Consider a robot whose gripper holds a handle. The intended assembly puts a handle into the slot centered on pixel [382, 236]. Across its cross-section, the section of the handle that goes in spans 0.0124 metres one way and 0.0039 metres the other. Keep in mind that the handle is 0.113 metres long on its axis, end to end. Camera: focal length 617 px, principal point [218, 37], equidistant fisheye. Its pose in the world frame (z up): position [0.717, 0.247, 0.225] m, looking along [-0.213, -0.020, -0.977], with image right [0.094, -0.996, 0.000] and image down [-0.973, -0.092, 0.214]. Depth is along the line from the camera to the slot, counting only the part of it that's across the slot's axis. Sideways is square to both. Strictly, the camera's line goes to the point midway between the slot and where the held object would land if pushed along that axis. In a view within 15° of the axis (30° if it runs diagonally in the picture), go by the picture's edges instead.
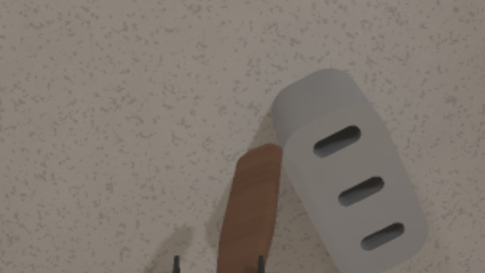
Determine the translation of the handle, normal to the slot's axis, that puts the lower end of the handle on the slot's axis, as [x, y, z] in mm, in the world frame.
[-24.8, -37.9, 0.0]
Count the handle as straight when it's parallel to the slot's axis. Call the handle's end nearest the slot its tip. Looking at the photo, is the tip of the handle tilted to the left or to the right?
To the right.
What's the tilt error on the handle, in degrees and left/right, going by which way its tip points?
10° right
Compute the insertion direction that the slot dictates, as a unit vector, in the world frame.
[0.00, 0.00, -1.00]
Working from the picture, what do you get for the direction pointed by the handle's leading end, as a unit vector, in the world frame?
[0.11, -0.13, -0.99]
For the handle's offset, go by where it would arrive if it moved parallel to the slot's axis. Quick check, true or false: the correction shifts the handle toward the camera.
False
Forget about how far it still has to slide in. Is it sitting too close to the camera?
Yes
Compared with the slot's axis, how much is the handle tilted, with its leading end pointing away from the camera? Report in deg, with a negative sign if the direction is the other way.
-3
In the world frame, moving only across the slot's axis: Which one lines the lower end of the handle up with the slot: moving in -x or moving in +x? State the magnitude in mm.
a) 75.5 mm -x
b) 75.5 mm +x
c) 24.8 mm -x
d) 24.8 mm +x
c
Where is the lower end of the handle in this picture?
[260, 150]
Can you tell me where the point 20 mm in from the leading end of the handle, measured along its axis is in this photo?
[254, 191]
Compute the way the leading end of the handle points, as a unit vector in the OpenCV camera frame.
[0.14, -0.31, 0.94]
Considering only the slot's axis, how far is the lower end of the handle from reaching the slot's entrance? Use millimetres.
1.5 mm
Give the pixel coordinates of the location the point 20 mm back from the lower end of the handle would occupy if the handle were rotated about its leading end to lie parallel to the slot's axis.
[266, 184]
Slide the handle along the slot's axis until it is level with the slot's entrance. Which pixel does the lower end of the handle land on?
[260, 147]
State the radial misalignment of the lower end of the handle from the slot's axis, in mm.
45.2 mm
